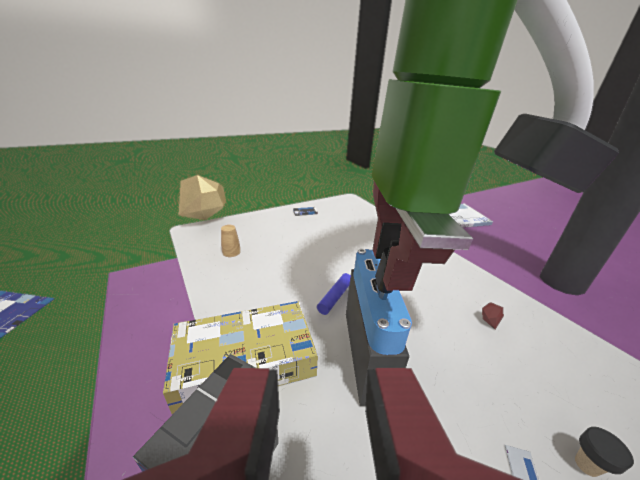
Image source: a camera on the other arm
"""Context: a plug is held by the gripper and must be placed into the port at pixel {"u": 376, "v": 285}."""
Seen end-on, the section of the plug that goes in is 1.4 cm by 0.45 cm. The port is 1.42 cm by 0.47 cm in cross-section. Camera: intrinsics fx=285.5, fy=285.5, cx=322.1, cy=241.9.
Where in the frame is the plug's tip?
x=380, y=292
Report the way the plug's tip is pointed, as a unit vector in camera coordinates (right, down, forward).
[-0.10, 0.76, 0.64]
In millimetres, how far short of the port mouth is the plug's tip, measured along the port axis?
2.2 mm
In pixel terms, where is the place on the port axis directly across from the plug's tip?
x=376, y=283
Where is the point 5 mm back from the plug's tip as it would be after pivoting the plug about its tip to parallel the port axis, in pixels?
x=381, y=286
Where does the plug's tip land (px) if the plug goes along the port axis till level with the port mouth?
x=380, y=294
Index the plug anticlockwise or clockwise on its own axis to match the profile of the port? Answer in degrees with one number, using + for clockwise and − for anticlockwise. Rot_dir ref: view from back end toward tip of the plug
0
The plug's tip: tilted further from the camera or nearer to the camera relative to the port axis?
further
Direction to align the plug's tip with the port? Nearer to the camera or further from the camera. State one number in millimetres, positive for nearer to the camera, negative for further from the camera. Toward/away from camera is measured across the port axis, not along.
-8.8
